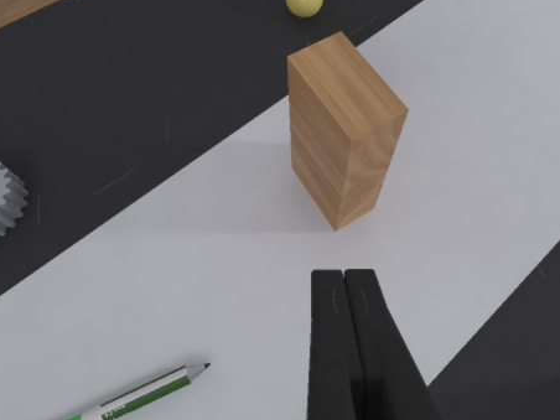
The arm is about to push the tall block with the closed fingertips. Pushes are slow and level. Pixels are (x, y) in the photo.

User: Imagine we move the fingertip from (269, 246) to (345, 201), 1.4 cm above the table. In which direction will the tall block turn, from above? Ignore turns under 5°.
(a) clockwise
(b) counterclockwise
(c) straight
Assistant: b
